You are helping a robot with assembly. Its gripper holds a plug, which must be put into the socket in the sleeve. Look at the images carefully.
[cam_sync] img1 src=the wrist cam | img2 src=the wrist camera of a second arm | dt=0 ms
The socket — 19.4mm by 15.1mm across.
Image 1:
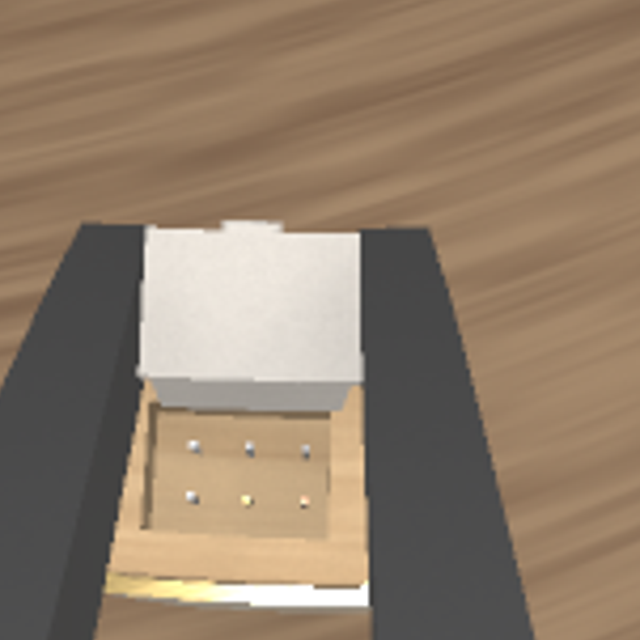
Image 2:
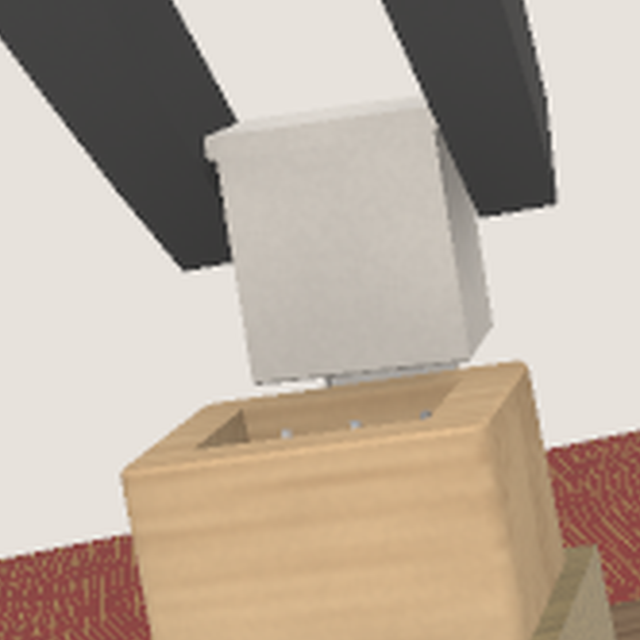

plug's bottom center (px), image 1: [252, 347]
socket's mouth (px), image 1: [237, 470]
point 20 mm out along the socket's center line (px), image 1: [225, 447]
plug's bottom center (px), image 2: [376, 357]
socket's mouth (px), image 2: [330, 413]
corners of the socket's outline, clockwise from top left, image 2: [191, 450], [242, 408], [462, 378], [428, 418]
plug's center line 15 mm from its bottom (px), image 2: [349, 187]
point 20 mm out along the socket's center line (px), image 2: [283, 172]
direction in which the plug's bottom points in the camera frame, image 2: [0.16, 0.99, 0.02]
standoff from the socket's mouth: 1.7 mm
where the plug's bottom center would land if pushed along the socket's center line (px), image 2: [379, 376]
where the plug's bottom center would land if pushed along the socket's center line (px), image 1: [253, 350]
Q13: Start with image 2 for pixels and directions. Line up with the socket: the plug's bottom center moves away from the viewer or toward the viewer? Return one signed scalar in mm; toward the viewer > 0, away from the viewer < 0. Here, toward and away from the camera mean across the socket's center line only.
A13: +13.2
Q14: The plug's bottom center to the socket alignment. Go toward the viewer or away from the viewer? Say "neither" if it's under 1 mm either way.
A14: toward
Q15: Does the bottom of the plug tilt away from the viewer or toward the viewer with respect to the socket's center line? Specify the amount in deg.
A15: 1° away
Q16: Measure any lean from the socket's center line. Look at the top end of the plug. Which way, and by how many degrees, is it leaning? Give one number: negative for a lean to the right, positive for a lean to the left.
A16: -2°
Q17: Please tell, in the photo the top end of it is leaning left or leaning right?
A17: right
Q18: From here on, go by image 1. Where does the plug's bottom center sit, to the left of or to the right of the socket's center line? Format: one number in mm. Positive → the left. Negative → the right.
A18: -1.3
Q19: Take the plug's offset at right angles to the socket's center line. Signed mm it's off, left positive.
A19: -1.3 mm
